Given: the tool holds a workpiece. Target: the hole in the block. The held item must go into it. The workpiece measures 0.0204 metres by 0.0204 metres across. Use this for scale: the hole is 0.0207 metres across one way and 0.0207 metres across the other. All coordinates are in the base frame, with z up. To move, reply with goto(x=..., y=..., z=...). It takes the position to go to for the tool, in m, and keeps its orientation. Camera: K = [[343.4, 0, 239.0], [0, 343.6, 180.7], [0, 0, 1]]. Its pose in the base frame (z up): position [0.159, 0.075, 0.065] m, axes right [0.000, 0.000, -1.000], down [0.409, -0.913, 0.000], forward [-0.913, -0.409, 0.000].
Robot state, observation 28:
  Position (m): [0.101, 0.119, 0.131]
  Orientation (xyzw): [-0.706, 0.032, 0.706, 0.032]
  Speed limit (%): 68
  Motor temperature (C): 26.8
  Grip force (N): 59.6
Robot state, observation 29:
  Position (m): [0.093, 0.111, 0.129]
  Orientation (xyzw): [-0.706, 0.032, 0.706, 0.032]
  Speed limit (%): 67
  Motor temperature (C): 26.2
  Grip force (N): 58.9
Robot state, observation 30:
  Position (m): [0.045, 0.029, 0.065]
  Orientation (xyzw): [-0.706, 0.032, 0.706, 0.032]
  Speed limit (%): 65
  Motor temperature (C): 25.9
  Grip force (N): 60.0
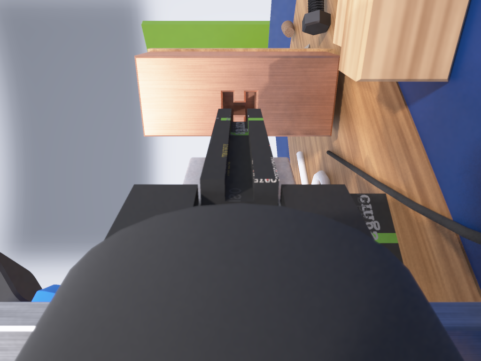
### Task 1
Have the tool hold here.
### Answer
goto(x=0.045, y=0.029, z=0.065)

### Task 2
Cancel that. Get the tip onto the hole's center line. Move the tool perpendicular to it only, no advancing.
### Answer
goto(x=0.045, y=0.029, z=0.065)

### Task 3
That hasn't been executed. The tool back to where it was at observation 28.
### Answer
goto(x=0.101, y=0.119, z=0.131)
